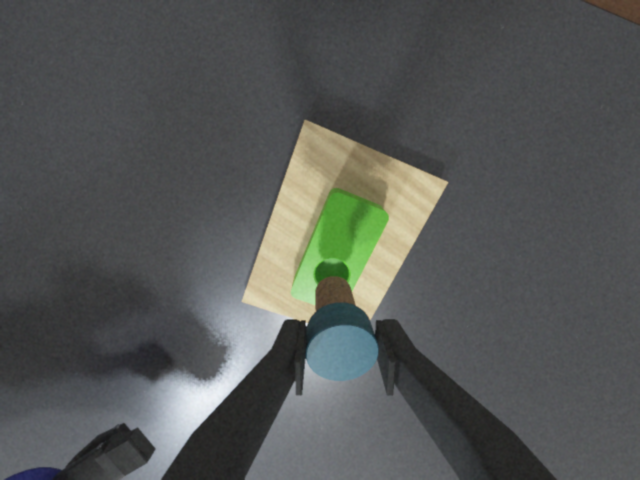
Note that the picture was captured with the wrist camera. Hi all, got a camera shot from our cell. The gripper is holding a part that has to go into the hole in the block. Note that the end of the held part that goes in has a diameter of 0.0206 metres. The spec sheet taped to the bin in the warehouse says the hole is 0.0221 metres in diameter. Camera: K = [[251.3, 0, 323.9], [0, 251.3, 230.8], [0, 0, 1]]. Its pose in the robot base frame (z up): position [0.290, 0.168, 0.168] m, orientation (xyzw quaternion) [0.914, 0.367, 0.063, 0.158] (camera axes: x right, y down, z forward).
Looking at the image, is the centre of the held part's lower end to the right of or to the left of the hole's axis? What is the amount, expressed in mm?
0.0 mm

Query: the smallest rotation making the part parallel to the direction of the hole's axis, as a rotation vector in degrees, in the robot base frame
[2, -2, 0]

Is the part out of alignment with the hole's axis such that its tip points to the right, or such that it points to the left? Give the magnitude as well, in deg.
3.0° left

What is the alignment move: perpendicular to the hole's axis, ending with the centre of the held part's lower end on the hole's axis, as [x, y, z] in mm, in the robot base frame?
[0.0, 0.0, 0.0]

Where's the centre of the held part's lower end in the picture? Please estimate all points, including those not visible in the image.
(332, 290)

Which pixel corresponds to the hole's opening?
(332, 274)

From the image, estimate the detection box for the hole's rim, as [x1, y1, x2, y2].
[314, 259, 349, 289]

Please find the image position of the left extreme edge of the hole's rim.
(314, 275)

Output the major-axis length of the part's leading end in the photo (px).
29

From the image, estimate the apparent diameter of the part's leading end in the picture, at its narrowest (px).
25

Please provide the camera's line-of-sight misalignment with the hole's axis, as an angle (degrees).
29.4

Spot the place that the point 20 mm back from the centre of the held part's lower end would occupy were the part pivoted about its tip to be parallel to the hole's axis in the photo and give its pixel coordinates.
(334, 313)

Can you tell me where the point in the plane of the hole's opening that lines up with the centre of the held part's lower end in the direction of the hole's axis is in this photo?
(332, 274)
